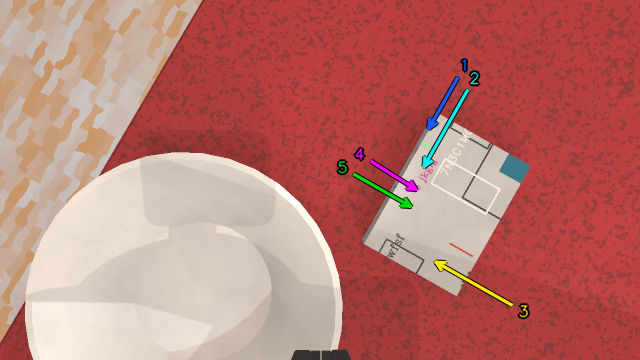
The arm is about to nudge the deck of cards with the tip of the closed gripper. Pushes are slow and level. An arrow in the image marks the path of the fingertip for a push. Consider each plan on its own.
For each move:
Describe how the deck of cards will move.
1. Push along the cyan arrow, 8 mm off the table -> It slides, and turns counterclockwise by about 25° (seen from above).
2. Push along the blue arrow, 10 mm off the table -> It slides, and turns counterclockwise by about 10° (seen from above).
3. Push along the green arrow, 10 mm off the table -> It slides, and turns counterclockwise by about 15° (seen from above).
